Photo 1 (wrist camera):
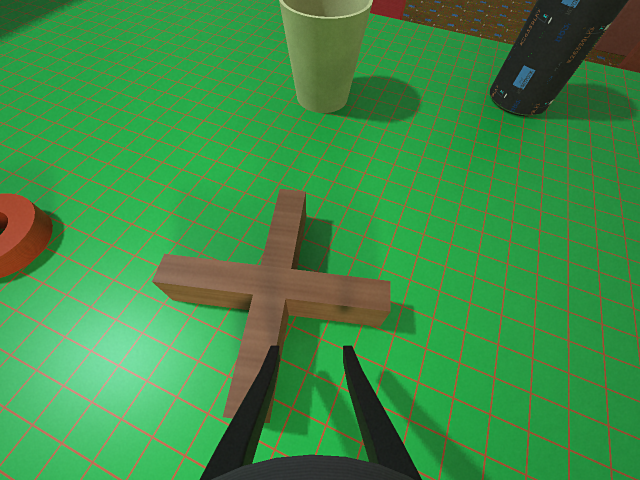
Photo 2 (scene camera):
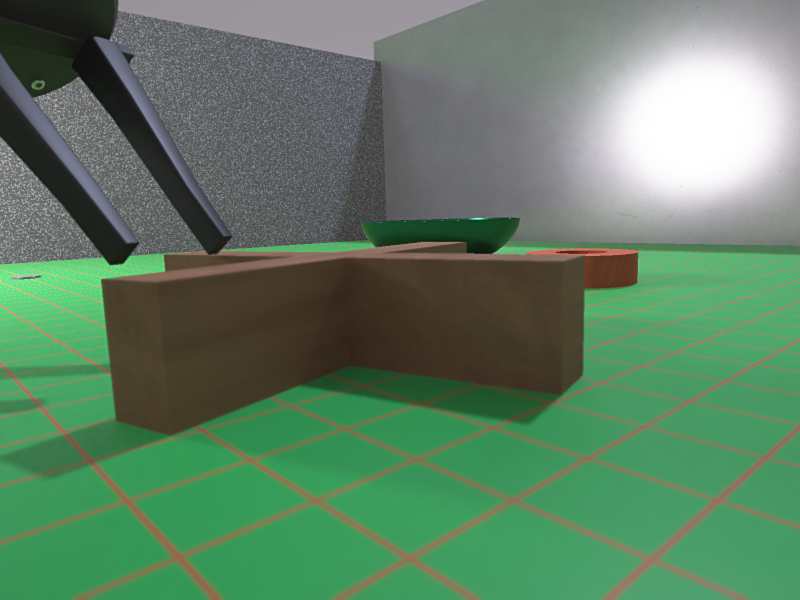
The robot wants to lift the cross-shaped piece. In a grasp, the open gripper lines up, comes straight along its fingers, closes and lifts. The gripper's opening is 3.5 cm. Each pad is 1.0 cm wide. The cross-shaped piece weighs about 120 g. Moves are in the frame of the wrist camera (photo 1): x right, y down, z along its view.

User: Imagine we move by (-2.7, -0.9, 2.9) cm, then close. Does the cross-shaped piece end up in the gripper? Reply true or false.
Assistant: true

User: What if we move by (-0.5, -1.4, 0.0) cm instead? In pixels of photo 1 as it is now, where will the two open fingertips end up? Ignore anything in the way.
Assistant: (271, 328) and (334, 327)

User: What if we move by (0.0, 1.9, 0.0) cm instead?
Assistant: (279, 388) and (342, 387)

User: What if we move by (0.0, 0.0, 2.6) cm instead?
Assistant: (285, 338) and (339, 338)

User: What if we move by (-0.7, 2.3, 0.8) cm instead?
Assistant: (269, 389) and (329, 388)

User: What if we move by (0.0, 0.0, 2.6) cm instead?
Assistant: (285, 338) and (339, 338)

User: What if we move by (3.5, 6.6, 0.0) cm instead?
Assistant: (342, 473) and (405, 472)

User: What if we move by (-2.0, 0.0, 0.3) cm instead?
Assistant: (244, 352) and (307, 352)

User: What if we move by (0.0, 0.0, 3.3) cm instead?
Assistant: (286, 335) and (339, 335)
